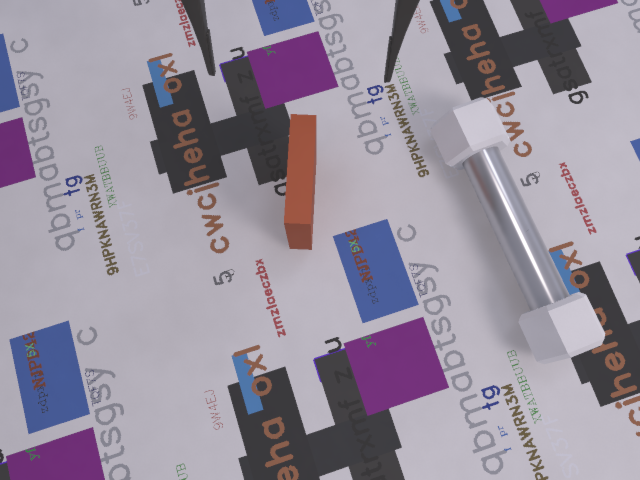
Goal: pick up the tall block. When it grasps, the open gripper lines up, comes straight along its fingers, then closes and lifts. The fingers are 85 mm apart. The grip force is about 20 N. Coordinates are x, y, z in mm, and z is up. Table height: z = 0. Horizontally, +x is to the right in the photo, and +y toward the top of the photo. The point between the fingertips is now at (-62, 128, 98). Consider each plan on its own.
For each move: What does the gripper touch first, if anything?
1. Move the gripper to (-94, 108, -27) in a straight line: The table
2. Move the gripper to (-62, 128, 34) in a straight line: Nothing
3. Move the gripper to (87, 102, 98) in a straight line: Nothing
